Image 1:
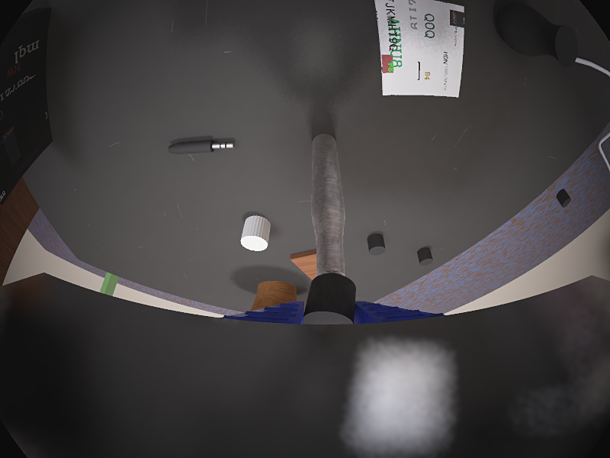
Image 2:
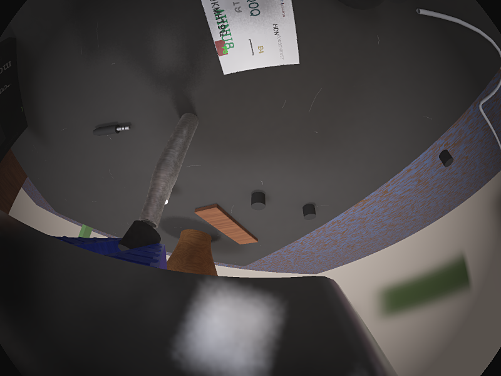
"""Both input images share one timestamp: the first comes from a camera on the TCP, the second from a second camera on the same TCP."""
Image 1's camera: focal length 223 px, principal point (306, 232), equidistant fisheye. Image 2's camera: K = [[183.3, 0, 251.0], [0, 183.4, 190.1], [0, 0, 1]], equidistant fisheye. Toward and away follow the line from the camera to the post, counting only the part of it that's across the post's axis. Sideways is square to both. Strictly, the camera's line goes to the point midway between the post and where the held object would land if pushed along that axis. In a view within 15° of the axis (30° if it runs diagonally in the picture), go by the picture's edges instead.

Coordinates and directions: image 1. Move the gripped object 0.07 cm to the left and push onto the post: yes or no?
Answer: No. Swing the gripped object's tail end 8° to the right and 15° away from the viewer, pivoting on its leading end. Then make that move, and push it straight on.

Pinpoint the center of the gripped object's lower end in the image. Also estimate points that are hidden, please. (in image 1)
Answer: (333, 287)

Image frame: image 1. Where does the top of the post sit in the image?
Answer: (330, 277)

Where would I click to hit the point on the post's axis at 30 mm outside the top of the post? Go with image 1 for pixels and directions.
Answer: (332, 366)

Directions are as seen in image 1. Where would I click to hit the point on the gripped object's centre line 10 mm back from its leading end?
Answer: (329, 313)

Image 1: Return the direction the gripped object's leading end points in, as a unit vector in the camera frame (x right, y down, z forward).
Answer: [0.19, -0.63, 0.75]

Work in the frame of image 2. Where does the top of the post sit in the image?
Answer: (148, 224)

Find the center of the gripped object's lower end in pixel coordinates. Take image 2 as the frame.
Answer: (147, 231)

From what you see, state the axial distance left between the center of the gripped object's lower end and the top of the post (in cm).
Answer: 0.37 cm

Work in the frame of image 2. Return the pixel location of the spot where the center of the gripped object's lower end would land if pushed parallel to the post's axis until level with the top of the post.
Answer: (149, 224)

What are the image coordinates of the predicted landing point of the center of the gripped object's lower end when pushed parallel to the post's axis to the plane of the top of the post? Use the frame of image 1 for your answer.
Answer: (332, 277)

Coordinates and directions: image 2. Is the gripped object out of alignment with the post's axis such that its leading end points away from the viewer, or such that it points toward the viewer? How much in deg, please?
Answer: Away, 6°

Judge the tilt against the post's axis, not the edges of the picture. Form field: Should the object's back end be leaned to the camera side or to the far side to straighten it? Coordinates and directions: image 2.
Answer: The back end should be leaned 6° to the far side.
